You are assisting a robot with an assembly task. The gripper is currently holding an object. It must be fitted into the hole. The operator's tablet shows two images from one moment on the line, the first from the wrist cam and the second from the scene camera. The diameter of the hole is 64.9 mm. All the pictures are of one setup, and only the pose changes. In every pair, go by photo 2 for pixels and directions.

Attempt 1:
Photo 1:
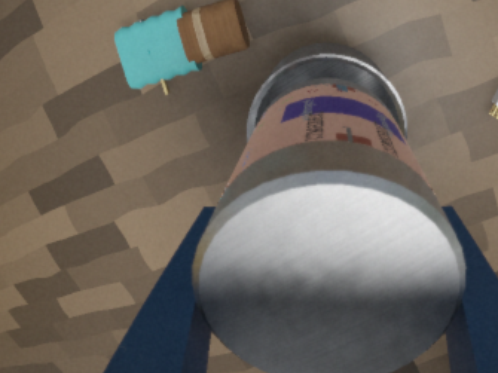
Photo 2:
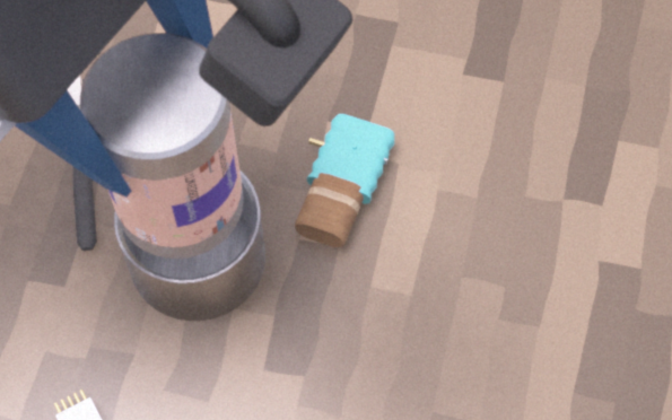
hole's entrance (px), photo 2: (187, 216)

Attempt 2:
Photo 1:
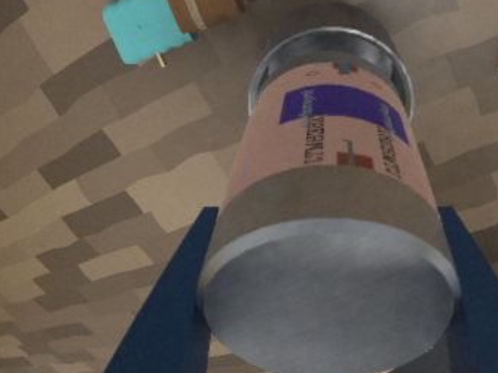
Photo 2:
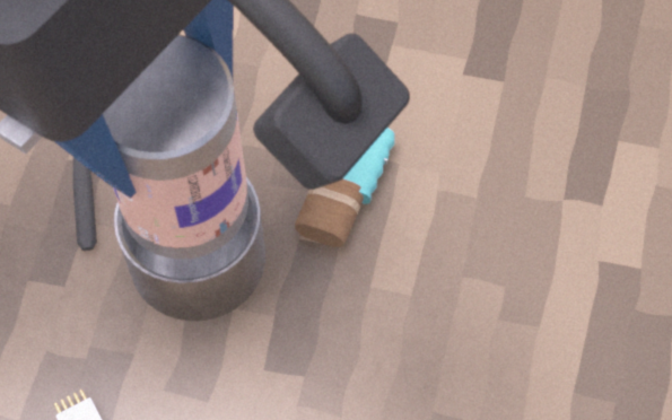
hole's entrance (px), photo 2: (187, 216)

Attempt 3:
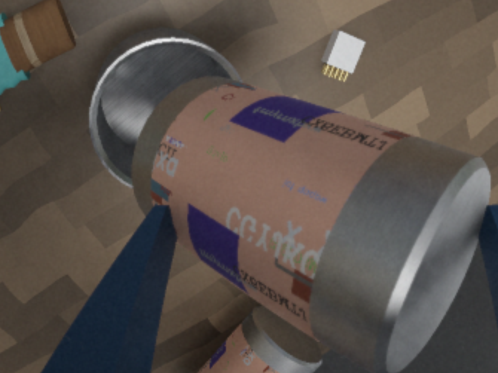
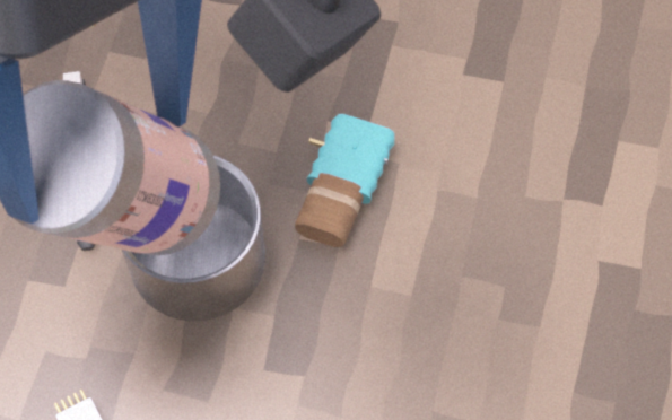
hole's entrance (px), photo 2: (187, 216)

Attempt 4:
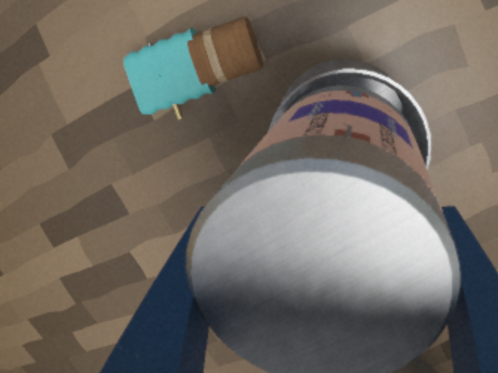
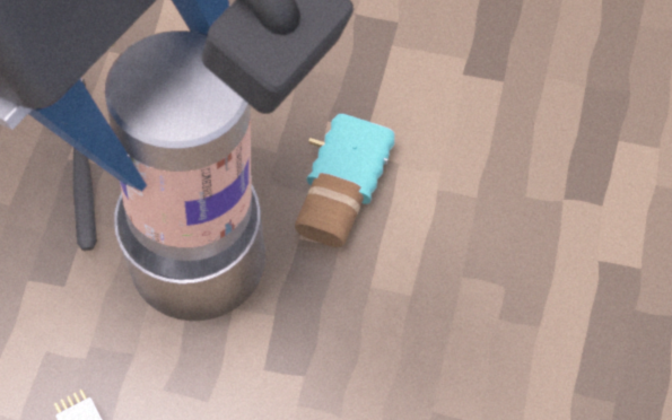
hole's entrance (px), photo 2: (187, 216)
